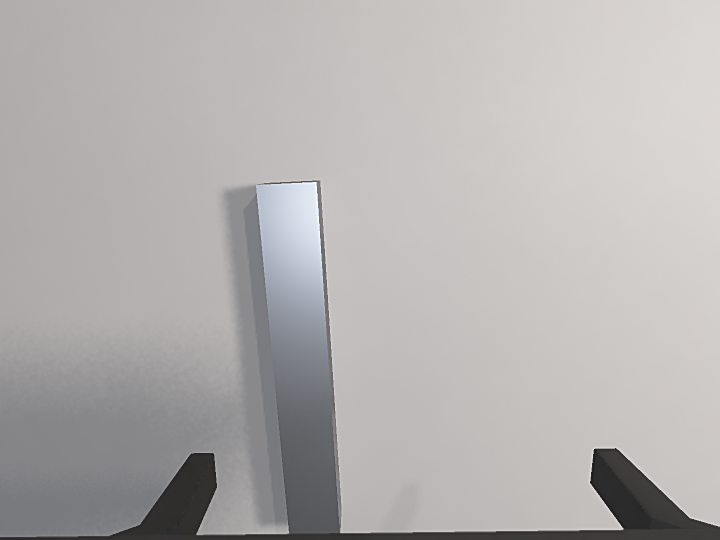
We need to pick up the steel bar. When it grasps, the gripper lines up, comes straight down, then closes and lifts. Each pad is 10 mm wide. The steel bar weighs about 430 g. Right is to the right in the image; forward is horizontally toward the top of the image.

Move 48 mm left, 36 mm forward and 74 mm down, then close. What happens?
It swings in the fingers, since they grip too far from its center of mass.
